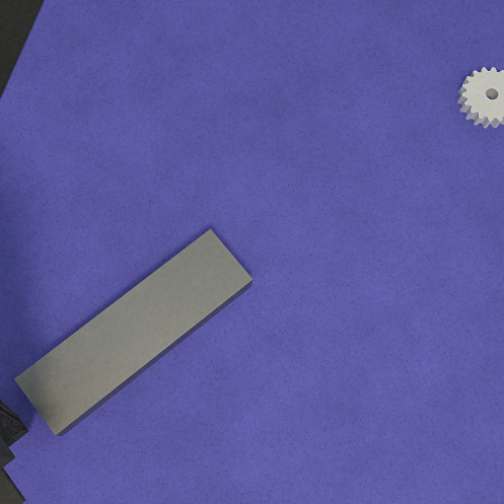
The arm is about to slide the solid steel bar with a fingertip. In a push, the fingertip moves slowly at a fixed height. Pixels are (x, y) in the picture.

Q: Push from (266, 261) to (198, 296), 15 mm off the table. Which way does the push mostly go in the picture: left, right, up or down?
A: left

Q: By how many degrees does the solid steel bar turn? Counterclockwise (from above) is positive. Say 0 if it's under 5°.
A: 0
